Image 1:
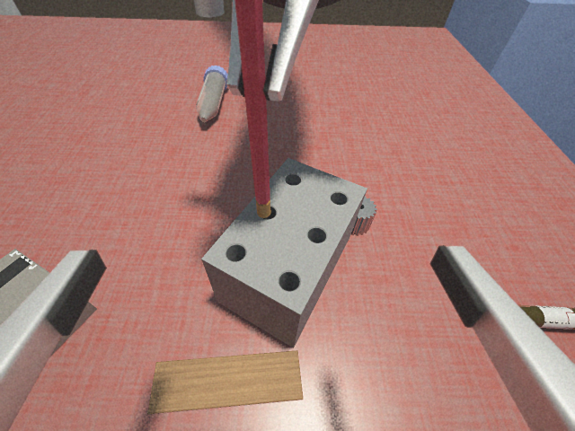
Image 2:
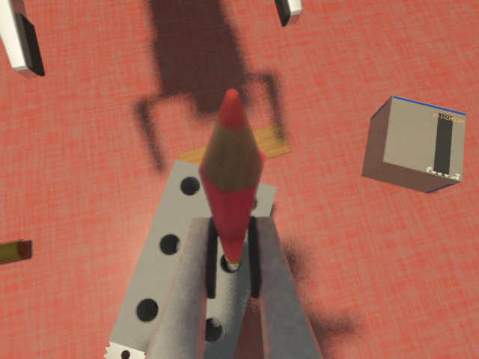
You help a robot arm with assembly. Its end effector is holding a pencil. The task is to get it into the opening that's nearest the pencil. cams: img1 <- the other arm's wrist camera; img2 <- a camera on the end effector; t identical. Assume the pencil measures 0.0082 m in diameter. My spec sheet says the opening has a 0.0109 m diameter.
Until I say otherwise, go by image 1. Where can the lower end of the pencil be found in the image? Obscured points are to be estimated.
[263, 213]
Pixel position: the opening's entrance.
[267, 212]
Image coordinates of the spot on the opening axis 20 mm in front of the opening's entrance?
[267, 189]
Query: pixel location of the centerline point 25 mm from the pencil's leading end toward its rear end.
[261, 186]
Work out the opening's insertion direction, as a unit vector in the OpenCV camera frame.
[-0.02, 0.63, 0.77]
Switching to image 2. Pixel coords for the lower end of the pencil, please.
[233, 256]
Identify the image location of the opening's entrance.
[230, 262]
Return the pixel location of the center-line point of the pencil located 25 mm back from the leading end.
[233, 251]
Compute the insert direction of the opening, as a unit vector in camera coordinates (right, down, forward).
[-0.03, 0.27, 0.96]
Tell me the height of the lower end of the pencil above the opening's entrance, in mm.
2
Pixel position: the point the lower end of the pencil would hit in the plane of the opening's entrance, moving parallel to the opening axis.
[233, 256]
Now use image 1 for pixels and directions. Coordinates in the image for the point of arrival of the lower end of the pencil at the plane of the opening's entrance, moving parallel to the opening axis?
[264, 215]
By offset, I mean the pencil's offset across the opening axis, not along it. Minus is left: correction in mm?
2 mm
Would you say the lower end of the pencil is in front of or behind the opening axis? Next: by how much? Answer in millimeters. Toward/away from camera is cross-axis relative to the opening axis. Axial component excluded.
2 mm in front
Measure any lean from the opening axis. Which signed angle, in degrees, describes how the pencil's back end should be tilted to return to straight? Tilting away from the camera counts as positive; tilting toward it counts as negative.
+4°
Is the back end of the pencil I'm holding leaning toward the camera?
Yes.
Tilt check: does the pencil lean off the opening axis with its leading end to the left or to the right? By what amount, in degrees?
1 degree right
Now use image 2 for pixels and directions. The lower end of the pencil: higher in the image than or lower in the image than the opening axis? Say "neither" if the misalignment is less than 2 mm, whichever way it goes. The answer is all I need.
higher
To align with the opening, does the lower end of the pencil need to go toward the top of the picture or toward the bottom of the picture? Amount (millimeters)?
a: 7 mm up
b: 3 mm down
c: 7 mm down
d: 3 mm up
b
